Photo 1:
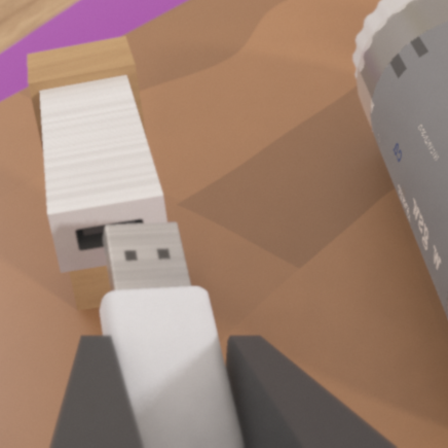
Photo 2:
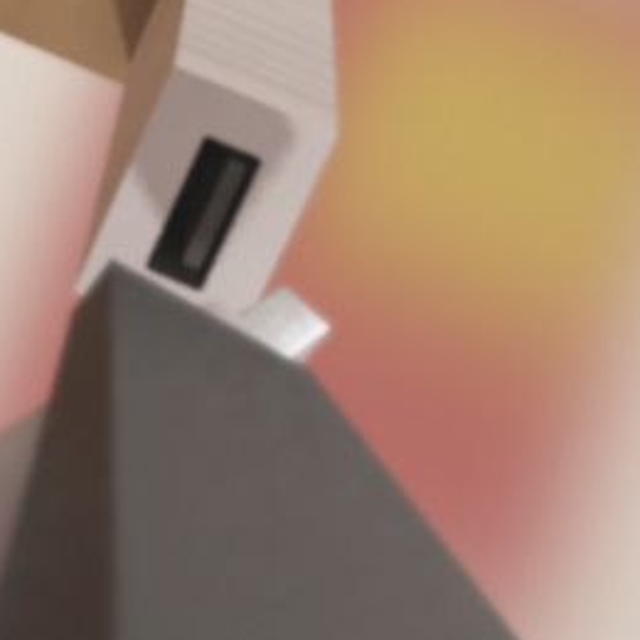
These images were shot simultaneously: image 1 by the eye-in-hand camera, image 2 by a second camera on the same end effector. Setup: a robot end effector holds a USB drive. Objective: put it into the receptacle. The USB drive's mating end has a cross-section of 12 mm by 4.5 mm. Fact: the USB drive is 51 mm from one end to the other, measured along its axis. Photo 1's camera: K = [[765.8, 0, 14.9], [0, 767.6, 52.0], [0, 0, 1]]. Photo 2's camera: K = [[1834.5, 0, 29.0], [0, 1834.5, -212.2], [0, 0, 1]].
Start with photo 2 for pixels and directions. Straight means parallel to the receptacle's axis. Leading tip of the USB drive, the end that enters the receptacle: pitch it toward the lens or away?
Toward the lens
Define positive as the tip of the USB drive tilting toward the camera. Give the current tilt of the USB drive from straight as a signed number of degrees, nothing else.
-10
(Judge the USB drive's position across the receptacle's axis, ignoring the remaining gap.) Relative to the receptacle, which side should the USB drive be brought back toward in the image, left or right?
Left
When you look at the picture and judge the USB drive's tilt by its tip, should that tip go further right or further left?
The tip should go further left.
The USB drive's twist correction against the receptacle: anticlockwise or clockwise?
The twist correction is anticlockwise.
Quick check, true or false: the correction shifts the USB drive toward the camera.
True
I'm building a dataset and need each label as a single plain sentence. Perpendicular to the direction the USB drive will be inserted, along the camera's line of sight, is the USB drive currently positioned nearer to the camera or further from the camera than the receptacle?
It is positioned further from the camera.
